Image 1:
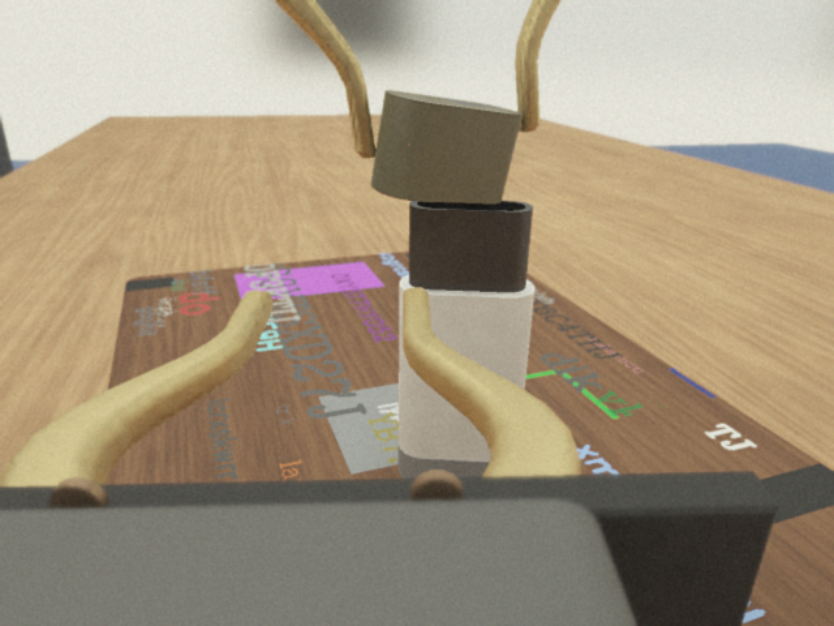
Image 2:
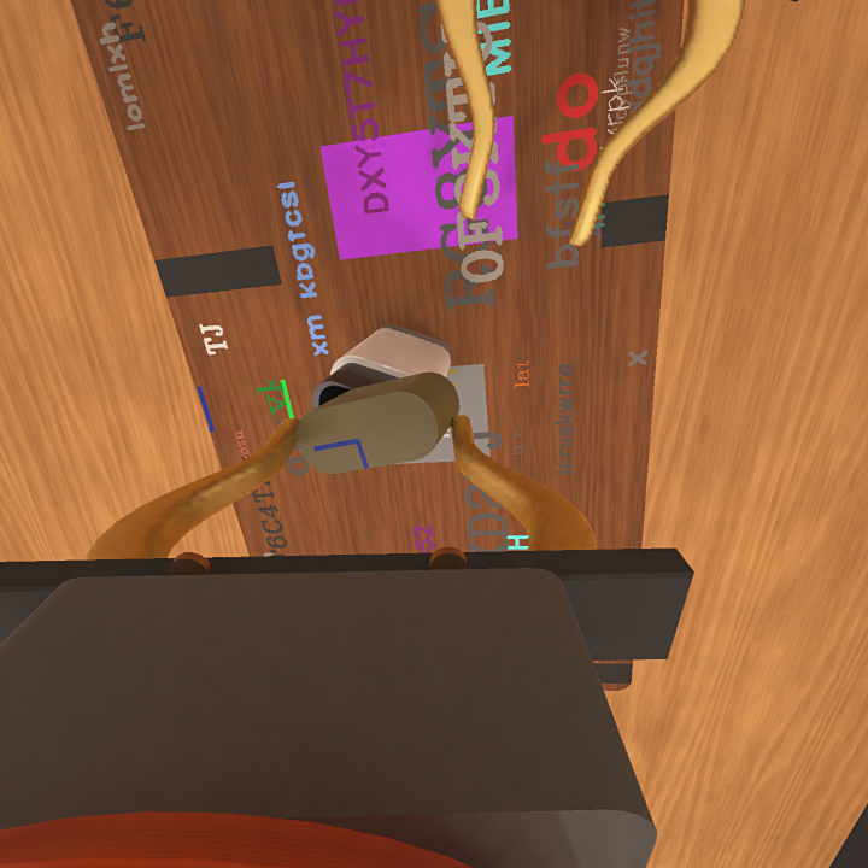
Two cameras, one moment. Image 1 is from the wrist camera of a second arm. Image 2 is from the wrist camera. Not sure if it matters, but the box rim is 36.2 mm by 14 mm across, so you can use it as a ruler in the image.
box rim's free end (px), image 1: (471, 204)
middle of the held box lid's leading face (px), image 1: (438, 193)
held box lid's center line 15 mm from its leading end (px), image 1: (448, 139)
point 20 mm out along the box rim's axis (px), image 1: (474, 134)
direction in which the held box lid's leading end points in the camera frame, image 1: [-0.18, 0.90, 0.40]
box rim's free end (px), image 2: (365, 413)
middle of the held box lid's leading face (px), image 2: (396, 409)
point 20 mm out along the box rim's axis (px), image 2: (347, 437)
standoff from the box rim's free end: 4.6 mm
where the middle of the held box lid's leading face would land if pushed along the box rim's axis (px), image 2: (399, 404)
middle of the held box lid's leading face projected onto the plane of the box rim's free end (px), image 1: (437, 209)
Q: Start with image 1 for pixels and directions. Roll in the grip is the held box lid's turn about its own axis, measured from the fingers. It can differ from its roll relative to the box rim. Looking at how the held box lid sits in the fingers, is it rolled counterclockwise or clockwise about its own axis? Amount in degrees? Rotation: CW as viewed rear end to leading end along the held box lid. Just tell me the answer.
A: 15° counterclockwise
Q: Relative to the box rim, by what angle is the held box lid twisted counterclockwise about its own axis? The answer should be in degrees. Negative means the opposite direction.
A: +34
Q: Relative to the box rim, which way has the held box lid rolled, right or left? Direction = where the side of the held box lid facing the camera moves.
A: right
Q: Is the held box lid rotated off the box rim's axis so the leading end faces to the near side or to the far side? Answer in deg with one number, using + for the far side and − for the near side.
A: 0
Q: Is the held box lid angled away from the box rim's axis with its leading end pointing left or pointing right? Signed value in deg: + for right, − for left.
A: -9
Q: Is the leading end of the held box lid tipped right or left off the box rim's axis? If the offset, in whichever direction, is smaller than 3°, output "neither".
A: left
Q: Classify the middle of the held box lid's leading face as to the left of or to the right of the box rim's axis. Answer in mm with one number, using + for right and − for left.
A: -9.5
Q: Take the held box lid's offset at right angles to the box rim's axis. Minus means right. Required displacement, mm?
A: -9.5 mm
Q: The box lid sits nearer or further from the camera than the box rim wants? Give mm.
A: Nearer, 6.8 mm.
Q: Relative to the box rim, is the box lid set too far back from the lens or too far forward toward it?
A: Too far forward toward the lens, 6.8 mm.
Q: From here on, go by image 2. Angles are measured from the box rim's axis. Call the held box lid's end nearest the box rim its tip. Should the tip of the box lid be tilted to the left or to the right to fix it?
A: The tip should be tilted to the left.
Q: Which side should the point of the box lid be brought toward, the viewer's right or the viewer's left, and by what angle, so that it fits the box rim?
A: The viewer's left, 9°
